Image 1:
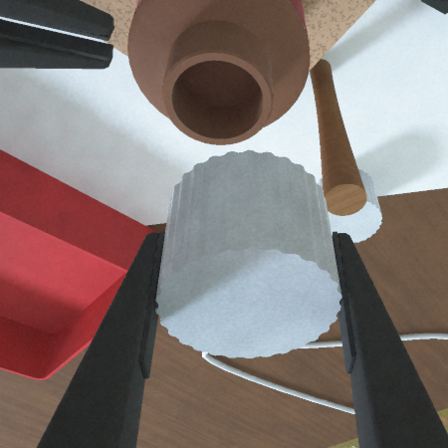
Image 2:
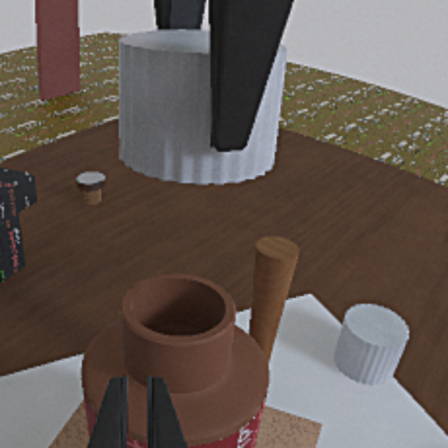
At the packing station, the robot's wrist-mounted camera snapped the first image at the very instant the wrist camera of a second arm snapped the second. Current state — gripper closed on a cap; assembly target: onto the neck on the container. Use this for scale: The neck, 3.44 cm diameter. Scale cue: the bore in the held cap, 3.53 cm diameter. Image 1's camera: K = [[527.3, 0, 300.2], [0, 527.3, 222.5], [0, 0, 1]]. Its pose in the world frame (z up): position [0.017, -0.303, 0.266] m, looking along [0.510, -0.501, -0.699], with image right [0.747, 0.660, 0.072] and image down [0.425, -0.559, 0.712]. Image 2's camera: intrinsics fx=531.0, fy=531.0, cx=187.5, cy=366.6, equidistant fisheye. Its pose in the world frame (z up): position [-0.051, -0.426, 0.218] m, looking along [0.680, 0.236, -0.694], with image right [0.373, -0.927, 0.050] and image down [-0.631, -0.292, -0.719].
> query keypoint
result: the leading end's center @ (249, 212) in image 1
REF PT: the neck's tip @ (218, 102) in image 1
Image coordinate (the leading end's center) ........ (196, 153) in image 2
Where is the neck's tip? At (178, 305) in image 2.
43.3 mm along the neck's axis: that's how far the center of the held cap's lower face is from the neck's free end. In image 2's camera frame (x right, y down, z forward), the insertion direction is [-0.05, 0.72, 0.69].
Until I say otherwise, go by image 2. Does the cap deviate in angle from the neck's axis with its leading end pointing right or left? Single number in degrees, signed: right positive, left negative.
0
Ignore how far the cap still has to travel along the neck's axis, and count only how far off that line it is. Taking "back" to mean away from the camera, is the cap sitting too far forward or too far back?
too far back
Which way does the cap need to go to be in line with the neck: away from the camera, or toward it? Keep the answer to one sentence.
It needs to go toward the camera.
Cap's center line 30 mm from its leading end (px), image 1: (250, 305)
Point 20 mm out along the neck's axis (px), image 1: (215, 140)
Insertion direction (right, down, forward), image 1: [-0.07, -0.71, 0.70]
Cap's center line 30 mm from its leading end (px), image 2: (202, 44)
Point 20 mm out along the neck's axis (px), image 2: (181, 247)
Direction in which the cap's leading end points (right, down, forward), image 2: [-0.04, 0.72, 0.69]
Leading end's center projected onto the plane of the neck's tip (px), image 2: (188, 284)
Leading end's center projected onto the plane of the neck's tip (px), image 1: (248, 118)
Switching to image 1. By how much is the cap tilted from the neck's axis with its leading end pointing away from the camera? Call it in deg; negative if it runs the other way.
0
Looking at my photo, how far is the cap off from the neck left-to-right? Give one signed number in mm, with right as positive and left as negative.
+9.7 mm
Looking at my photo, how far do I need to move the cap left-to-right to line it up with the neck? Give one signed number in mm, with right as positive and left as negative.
-9.7 mm
